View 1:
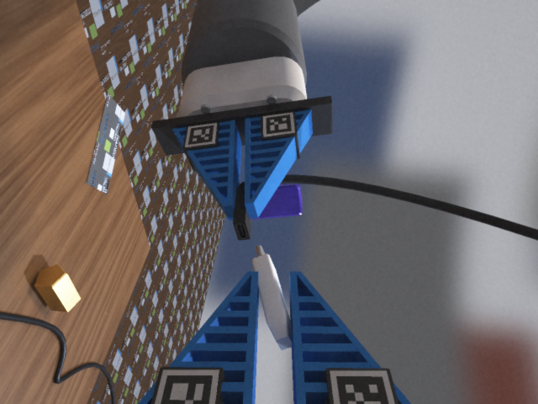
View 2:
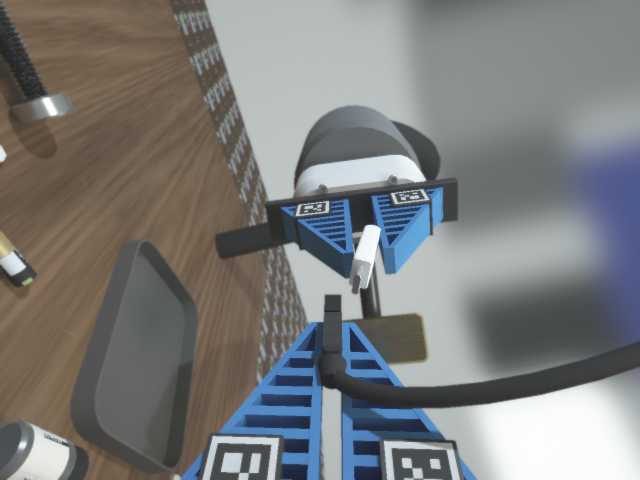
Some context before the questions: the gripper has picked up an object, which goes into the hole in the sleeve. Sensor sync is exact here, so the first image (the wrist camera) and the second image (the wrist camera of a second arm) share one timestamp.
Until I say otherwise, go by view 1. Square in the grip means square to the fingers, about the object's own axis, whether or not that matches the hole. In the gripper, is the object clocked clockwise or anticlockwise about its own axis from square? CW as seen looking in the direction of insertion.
anticlockwise
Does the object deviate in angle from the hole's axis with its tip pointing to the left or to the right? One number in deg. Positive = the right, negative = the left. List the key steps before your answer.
Tip at (260, 251)
30 mm back along its center line: (277, 317)
If it were straight, that would be at (258, 320)
The difference has a component of 18.9 px to the right
At about 2.98 px/mm, that's 18.9 / 2.98 = 6.3 mm
Its back end leans asin(6.3 / 30) = 12° that way, so its tip points to the left
So: -12
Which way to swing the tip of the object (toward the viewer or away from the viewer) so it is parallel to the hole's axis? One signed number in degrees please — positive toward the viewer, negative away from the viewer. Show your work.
Tip at (260, 251)
30 mm back along its center line: (277, 317)
If it were straight, that would be at (258, 320)
The difference has a component of 2.1 px toward the viewer
At about 1.56 px/mm, that's 2.1 / 1.56 = 1.3 mm
Its back end leans asin(1.3 / 30) = 2° that way, so its tip points away from the viewer
So: 2
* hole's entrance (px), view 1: (241, 231)
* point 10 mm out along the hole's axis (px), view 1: (240, 249)
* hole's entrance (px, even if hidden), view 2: (332, 308)
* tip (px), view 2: (356, 285)
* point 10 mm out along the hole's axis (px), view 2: (333, 290)
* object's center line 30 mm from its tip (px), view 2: (369, 243)
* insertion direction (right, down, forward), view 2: [-0.04, 0.47, -0.88]
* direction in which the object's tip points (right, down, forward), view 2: [-0.25, 0.46, -0.85]
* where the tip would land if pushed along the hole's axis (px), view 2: (357, 302)
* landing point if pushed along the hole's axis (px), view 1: (260, 233)
